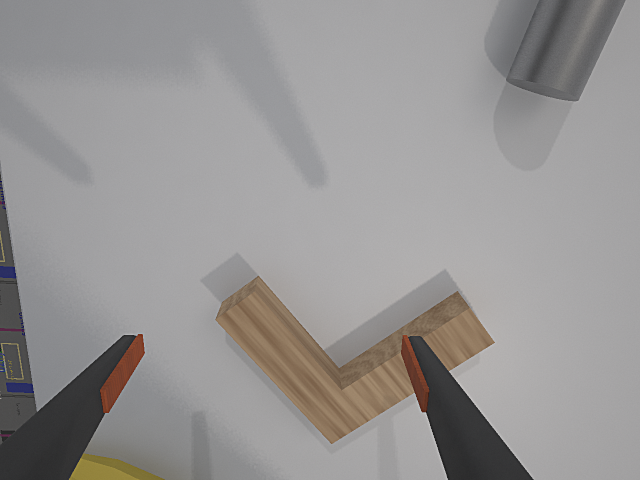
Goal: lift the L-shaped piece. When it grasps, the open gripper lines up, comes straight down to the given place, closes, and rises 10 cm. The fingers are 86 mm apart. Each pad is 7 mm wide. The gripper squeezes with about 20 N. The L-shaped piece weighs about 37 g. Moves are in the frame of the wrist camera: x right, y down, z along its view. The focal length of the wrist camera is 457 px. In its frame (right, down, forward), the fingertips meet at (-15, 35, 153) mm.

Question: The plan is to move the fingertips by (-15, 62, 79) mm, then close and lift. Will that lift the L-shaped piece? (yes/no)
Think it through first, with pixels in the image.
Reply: Open fingertips: (175, 431) and (344, 430)
Their height above the table: 7 mm
Way in: clear.
The fingers overlap it by 11 mm from their tips.
They only catch its edge, so the first finger pushes it aside.
Answer: no

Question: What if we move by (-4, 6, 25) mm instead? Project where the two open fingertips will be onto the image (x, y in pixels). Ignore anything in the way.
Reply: (159, 344) and (381, 344)

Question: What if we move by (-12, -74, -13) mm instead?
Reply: (87, 109) and (369, 114)
